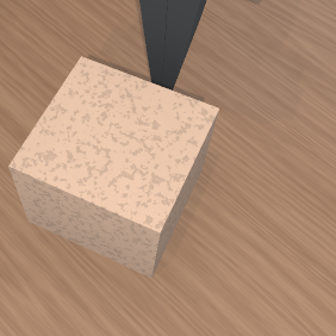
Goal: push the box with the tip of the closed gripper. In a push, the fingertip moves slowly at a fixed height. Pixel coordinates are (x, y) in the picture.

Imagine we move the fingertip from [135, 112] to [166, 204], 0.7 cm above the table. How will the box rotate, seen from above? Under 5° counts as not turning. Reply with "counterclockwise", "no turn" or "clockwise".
clockwise
